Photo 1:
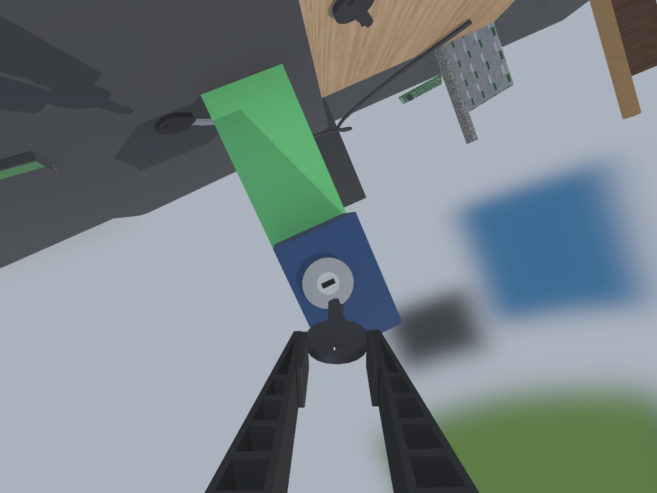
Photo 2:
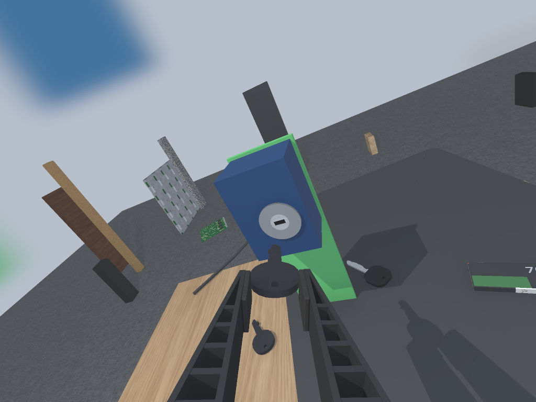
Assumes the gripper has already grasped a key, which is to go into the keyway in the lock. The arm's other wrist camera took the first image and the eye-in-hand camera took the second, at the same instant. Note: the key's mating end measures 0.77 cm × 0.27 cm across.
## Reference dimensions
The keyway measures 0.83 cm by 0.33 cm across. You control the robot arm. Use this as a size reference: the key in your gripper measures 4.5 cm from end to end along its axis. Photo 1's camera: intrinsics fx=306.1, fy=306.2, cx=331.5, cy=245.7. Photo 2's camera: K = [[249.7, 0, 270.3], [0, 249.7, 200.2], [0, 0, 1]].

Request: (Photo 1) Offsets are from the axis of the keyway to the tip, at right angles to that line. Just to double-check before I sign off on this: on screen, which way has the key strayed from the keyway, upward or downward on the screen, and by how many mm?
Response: Downward, 3 mm
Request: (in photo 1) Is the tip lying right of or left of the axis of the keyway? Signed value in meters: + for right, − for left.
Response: 0.000
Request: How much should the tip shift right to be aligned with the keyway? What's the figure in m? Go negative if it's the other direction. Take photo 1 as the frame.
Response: 0.000
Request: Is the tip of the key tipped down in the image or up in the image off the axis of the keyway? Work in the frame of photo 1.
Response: Up
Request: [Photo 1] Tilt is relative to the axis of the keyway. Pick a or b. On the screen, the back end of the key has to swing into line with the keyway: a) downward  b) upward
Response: b
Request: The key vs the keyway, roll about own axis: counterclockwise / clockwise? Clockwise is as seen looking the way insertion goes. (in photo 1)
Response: Clockwise
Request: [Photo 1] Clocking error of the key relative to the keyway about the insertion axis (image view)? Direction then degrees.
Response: CW 22 deg
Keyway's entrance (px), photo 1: [328, 283]
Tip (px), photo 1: [336, 300]
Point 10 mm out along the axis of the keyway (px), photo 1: [330, 287]
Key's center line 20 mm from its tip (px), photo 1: [336, 322]
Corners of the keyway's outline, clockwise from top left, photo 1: [320, 283], [333, 278], [335, 282], [323, 288]
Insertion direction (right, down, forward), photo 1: [-0.16, -0.08, 0.98]
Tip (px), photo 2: [274, 246]
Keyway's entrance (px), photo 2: [279, 222]
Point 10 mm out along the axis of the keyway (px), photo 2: [277, 230]
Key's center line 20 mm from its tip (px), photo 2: [274, 263]
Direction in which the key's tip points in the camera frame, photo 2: [0.00, -0.30, 0.95]
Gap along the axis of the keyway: 0.029 m
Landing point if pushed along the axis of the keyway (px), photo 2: [280, 219]
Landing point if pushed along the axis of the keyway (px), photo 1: [327, 288]
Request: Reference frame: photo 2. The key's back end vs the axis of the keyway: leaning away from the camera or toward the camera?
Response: Toward
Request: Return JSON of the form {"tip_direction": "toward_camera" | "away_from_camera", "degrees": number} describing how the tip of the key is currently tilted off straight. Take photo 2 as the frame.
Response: {"tip_direction": "away_from_camera", "degrees": 15}
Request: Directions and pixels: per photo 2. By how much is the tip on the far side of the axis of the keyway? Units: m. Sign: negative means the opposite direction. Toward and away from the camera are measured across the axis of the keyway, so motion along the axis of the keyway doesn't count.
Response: -0.003
